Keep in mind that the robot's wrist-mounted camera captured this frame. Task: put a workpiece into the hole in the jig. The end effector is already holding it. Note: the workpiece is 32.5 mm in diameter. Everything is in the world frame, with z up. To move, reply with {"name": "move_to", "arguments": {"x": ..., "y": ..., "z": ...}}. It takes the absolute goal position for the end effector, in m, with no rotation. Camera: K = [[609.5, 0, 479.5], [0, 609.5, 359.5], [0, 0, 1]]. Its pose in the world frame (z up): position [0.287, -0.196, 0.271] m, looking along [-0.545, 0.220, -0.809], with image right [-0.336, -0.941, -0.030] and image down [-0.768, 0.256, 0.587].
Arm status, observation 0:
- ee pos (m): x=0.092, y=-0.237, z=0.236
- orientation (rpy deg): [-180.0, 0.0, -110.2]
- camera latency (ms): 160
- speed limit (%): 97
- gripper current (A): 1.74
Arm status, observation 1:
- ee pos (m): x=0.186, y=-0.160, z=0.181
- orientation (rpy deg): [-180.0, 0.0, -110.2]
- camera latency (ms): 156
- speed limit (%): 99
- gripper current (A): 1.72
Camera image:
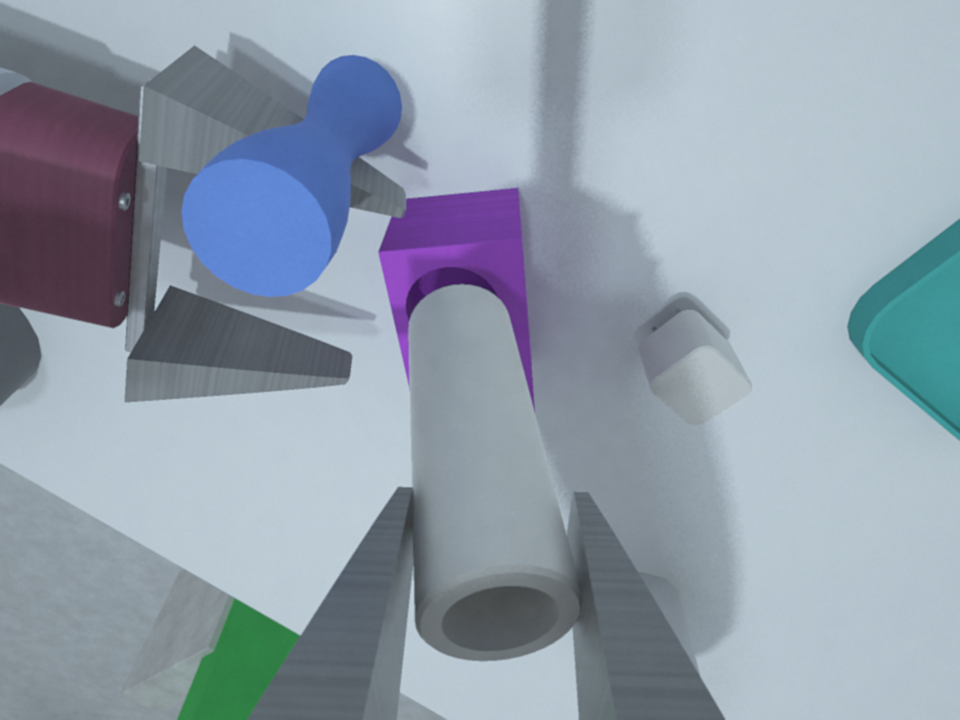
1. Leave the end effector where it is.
{"name": "move_to", "arguments": {"x": 0.186, "y": -0.160, "z": 0.181}}
